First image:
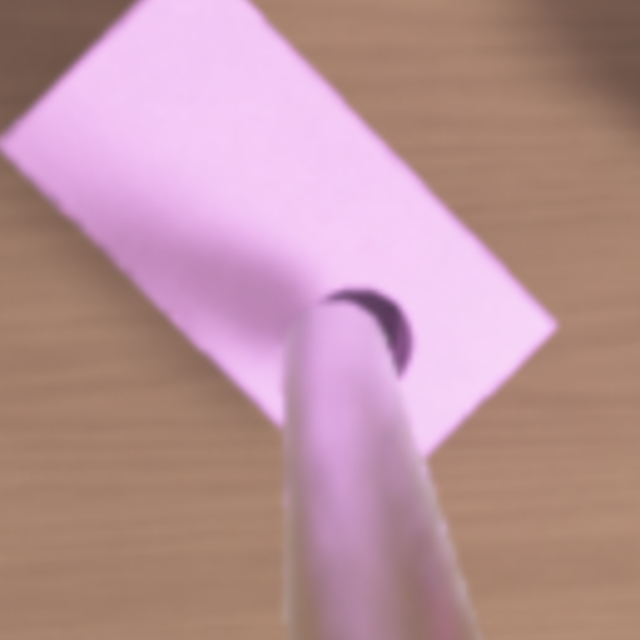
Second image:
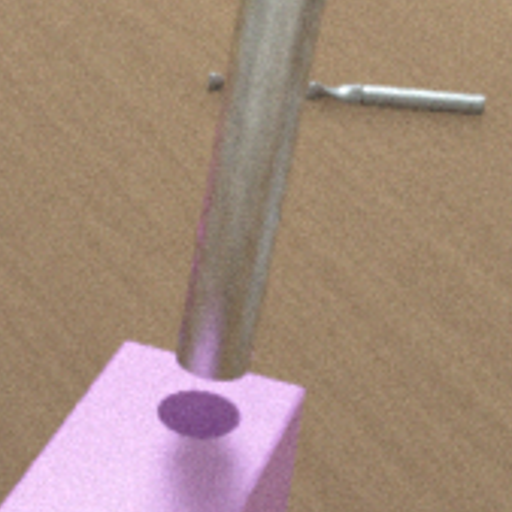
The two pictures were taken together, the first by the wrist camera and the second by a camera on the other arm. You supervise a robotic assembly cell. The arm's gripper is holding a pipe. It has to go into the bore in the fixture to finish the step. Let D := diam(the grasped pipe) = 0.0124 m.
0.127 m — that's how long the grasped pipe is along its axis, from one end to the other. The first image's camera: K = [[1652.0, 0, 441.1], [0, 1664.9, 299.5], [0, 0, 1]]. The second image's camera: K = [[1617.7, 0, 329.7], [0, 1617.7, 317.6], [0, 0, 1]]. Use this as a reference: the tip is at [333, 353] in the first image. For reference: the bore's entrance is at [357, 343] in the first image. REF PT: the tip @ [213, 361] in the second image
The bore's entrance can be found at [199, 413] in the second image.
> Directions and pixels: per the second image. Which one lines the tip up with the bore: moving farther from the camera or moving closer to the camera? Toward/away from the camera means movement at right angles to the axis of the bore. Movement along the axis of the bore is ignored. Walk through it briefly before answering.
Tip at [213, 361], bore at [199, 413]
Gap along the axis ≈ 12.8 mm
Pushed straight in, it lands at [205, 425]
Its miss has a component of 11.1 px closer to the camera
Scale that way ≈ 3.45 px/mm
Offset = 11.1 / 3.45 = 3.2 mm
=> Farther
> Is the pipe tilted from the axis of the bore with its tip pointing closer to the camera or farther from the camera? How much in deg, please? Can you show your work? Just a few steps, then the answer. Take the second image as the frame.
If it were straight, the pipe would be seen about 57° from end-on
It's seen about 59° from end-on
Its rear end leans 59 - 57 = 2° farther from the camera, so its tip points closer to the camera
=> Closer, 2°
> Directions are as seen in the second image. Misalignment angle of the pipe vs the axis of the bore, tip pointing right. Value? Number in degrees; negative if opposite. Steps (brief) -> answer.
Tip at [213, 361]
50 mm back along its center line: [268, 73]
If it were straight, that would be at [247, 75]
The difference has a component of 20.5 px right
At about 6.84 px/mm, that's 20.5 / 6.84 = 3.0 mm
Its rear end leans asin(3.0 / 50) = 3° that way, so its tip points left
=> -3
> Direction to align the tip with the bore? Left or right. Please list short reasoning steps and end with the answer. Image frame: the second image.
Tip at [213, 361], bore at [199, 413]
Gap along the axis ≈ 12.8 mm
Pushed straight in, it lands at [205, 425]
Its miss has a component of 7.7 px right
Scale that way ≈ 6.02 px/mm
Offset = 7.7 / 6.02 = 1.3 mm
=> Left
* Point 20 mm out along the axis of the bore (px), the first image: [366, 367]
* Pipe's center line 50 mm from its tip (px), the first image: [354, 476]
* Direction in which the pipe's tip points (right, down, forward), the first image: [-0.10, -0.18, 0.98]
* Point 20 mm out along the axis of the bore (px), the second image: [210, 312]
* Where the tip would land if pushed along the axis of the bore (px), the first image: [330, 339]
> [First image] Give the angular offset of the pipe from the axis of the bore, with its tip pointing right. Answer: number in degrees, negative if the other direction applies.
0
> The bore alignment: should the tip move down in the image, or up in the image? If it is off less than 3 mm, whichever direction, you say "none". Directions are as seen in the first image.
none
